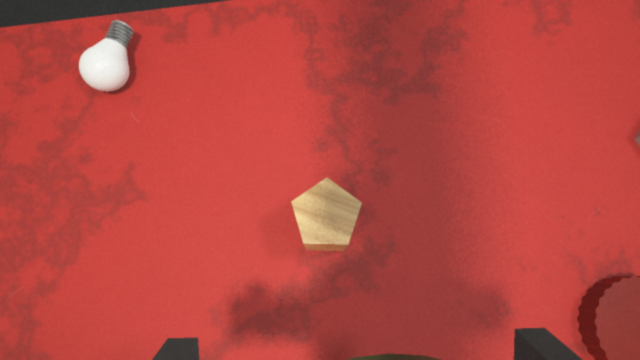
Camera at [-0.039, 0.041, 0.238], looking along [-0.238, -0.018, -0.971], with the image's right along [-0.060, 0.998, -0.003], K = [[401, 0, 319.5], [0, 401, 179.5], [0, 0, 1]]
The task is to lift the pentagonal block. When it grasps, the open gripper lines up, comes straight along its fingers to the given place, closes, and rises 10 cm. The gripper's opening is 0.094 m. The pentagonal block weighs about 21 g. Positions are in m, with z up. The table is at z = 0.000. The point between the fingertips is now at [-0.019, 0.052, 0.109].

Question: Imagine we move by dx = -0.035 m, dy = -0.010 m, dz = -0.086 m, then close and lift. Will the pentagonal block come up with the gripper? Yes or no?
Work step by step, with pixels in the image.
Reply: Open fingertips: [238, 252] and [415, 247]
Their height above the table: 0.023 m
Way in: clear.
The fingers overlap it by 0.013 m from their tips.
Width at the pads: 0.023 m
Once gripped, the pads press on it about 20° from head-on.
Weight: about 21 g
Center of mass: [325, 220]
The pads can hold that.
Answer: Yes
